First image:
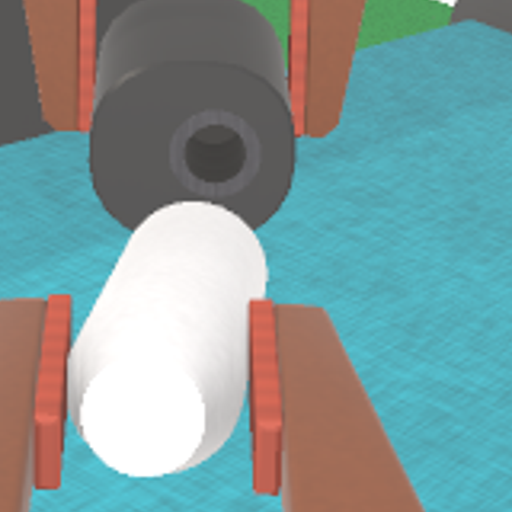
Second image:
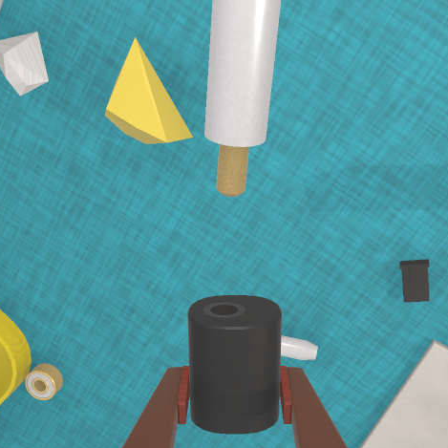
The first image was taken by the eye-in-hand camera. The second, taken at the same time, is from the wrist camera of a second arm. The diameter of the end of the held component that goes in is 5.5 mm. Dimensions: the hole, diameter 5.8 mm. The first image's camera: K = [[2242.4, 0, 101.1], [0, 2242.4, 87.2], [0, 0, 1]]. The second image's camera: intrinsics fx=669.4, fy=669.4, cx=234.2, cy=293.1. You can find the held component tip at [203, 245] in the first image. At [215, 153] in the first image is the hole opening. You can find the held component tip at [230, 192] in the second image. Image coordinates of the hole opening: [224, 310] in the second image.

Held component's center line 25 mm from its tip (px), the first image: [179, 313]
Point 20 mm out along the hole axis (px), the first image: [218, 233]
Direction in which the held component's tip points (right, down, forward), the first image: [0.11, -0.12, 0.99]
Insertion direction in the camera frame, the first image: [0.03, -0.31, 0.95]
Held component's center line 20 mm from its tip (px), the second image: [239, 86]
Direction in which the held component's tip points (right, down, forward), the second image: [-0.08, 0.85, 0.52]
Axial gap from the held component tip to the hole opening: 24.3 mm
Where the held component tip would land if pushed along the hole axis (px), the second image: [230, 311]
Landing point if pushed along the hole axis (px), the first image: [201, 147]
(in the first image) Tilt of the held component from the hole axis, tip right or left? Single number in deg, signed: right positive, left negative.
4
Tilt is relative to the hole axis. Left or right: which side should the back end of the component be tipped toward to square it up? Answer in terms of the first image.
Right
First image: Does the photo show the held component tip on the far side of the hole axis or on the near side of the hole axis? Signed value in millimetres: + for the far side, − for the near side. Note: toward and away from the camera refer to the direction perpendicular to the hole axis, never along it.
-0.7
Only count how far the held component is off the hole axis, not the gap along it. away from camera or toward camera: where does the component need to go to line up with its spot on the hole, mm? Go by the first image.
away from camera, 0.7 mm
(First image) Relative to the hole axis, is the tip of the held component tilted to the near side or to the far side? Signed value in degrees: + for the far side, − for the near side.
11
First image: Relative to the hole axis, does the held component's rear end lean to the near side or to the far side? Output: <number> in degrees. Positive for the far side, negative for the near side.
-11
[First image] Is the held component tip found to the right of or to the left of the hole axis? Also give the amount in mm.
1.3 mm left
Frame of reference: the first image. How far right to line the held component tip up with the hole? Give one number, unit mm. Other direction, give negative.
1.3
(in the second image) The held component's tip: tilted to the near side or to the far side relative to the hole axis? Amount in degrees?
11 degrees to the far side
